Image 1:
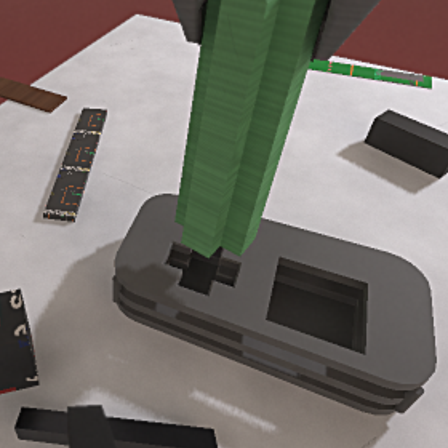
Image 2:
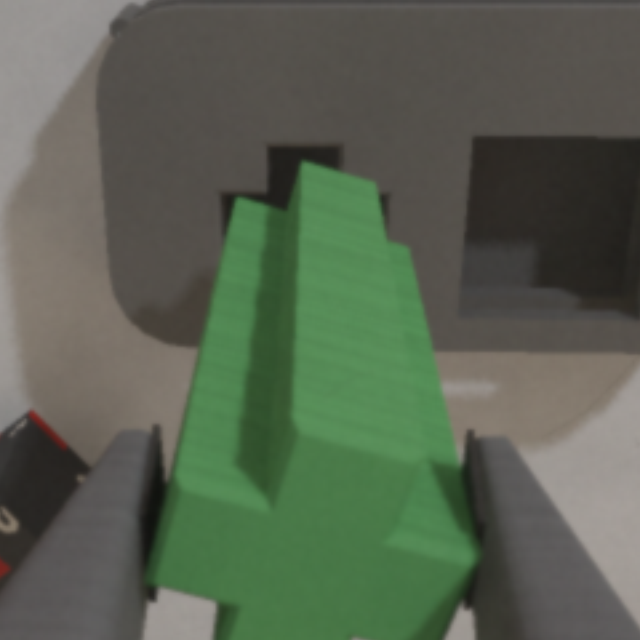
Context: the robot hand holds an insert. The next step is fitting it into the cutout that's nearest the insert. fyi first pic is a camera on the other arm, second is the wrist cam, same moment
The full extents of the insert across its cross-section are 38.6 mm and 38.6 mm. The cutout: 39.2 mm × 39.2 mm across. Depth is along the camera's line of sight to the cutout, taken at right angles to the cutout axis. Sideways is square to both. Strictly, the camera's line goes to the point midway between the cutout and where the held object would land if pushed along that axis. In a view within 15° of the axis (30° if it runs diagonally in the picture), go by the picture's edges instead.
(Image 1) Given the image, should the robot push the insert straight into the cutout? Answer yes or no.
No. Tilt the insert's back end 3 degrees toward the viewer, pivoting on its tip. Roll it 16 degrees anticlockwise, as seen from its back end. Move the insert 2.9 mm to the left and 2.5 mm toward the viewer. Then slide it straight in.
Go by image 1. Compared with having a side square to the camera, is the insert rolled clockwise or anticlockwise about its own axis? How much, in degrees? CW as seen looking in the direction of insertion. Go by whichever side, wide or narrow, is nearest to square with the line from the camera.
Clockwise, 21 degrees
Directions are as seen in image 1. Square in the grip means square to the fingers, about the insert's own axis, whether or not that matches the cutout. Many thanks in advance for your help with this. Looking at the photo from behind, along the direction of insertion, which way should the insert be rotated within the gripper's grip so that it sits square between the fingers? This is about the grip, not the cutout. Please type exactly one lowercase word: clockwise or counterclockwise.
counterclockwise
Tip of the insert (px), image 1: x=213, y=231
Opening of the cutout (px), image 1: x=201, y=263
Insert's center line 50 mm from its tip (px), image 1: x=230, y=157
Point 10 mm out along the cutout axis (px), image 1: x=203, y=251
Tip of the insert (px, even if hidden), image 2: x=312, y=255
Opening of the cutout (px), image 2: x=301, y=229
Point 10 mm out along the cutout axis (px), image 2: x=301, y=243
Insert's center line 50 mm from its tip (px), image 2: x=311, y=338
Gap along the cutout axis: 25.4 mm
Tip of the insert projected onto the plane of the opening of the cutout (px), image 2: x=313, y=218
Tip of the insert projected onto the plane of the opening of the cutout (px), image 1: x=207, y=261
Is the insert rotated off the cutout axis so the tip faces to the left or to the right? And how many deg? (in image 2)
0 degrees
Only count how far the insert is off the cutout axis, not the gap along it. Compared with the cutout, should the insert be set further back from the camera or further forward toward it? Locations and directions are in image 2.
Further back
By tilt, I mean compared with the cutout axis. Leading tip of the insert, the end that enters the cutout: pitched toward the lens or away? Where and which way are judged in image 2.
Away
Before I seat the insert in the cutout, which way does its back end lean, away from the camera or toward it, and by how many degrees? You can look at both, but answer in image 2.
Toward the camera, by 3 degrees.
